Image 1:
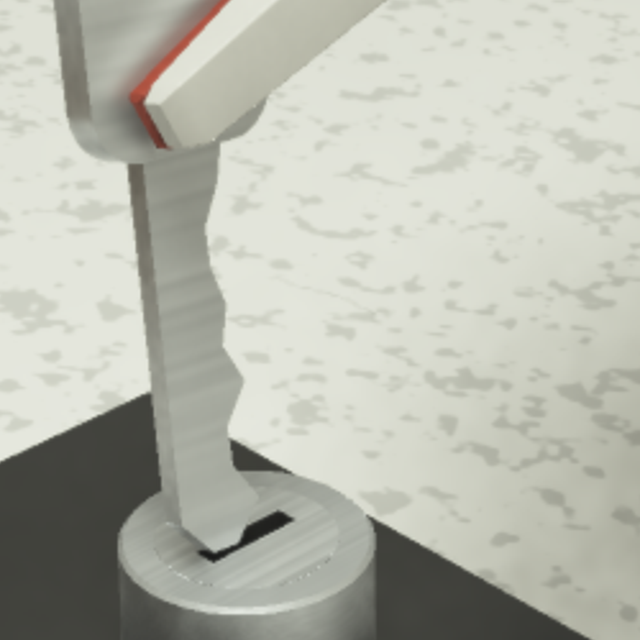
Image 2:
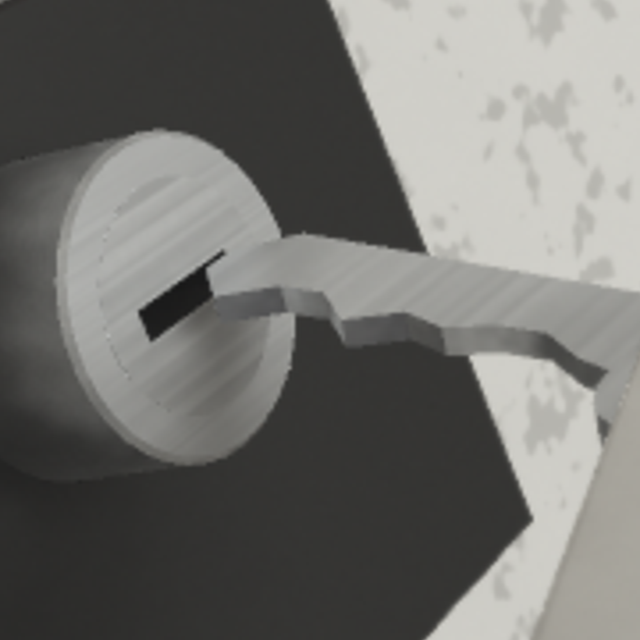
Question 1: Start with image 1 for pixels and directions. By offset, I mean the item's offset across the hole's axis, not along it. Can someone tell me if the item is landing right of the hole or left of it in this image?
It's landing left of it.
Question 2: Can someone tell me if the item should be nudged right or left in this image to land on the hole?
It should be nudged right.
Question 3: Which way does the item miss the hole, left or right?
left
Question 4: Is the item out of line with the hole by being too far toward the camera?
Yes
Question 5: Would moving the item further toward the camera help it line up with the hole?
No
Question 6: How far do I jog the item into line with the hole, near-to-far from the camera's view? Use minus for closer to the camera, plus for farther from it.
+2.0 mm
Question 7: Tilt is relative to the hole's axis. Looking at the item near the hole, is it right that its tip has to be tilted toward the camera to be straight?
No
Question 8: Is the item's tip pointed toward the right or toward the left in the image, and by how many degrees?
Toward the right, 4°
